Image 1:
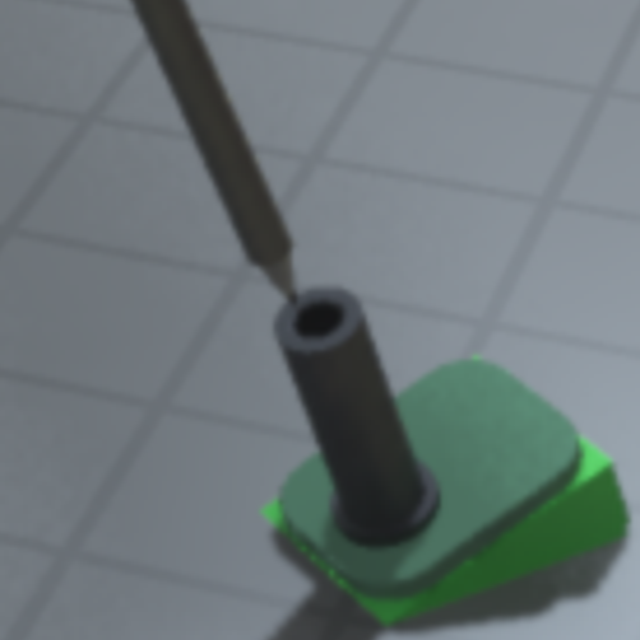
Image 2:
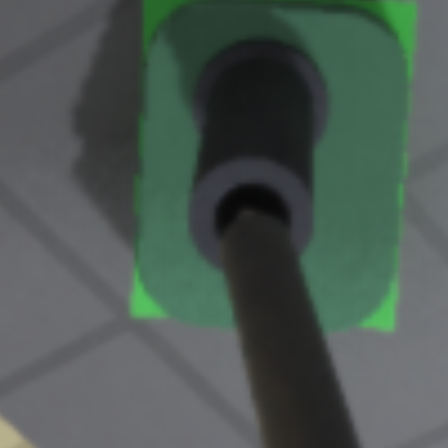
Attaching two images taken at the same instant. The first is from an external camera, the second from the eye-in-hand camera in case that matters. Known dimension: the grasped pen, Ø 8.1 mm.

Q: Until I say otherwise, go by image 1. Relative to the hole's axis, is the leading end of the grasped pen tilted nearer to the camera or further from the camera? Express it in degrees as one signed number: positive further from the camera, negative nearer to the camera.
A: -7

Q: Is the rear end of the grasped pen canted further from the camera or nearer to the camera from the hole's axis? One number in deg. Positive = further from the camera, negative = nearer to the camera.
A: 7

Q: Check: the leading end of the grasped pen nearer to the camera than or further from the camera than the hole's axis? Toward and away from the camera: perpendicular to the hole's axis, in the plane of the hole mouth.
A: Nearer

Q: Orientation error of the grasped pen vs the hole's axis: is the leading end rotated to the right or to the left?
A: Right

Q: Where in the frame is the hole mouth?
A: (317, 318)

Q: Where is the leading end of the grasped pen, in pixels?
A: (294, 305)

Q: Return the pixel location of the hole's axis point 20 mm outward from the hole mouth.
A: (285, 232)

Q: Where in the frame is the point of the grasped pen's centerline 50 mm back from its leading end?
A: (187, 65)

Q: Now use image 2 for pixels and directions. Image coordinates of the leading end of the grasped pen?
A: (245, 211)

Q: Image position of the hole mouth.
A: (250, 219)

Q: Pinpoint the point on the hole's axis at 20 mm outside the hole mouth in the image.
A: (244, 284)

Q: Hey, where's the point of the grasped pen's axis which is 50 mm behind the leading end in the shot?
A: (299, 404)

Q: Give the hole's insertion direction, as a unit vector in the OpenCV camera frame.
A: [0.00, -0.24, 0.97]

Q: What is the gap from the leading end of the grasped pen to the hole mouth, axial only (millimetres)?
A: 6.0 mm

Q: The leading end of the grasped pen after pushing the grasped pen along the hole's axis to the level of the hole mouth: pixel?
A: (247, 193)

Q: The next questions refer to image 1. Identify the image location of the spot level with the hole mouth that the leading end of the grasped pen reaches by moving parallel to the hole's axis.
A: (304, 330)

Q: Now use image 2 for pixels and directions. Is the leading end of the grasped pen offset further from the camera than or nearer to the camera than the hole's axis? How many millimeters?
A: Nearer, 3.1 mm

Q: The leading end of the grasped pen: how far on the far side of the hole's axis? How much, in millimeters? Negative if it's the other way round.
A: -3.1
